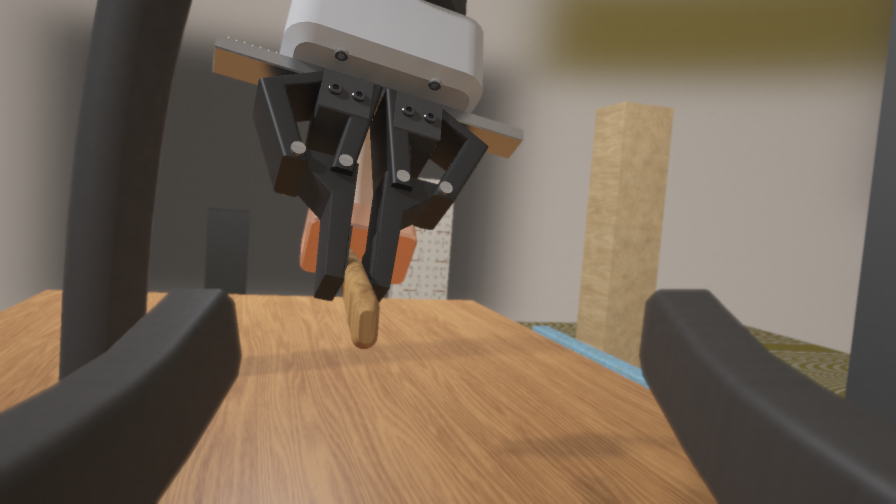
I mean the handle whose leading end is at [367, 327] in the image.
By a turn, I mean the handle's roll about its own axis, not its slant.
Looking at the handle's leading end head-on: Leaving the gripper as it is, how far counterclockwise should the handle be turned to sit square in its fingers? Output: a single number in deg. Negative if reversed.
-10
